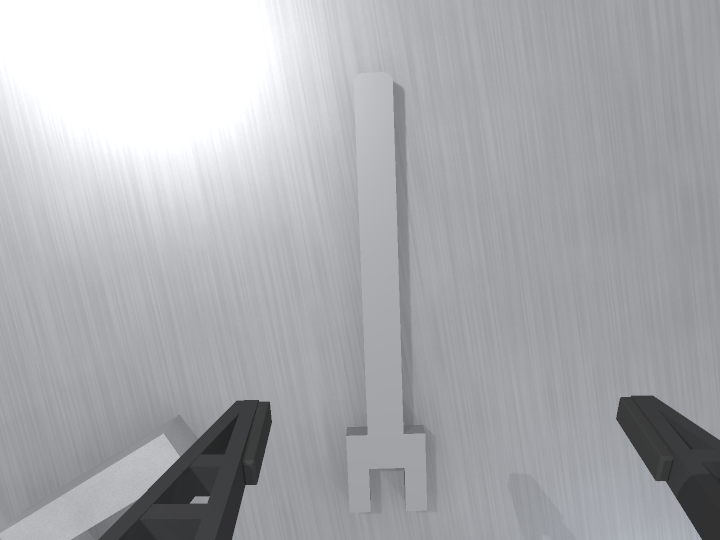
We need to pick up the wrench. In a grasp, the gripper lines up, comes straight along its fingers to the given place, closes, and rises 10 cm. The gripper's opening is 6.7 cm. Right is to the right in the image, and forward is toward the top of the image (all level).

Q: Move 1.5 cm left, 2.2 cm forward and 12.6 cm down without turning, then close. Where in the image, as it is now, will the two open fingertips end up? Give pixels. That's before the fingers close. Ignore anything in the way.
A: (285, 241) and (449, 238)

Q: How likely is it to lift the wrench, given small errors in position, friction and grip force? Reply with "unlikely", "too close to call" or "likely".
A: likely
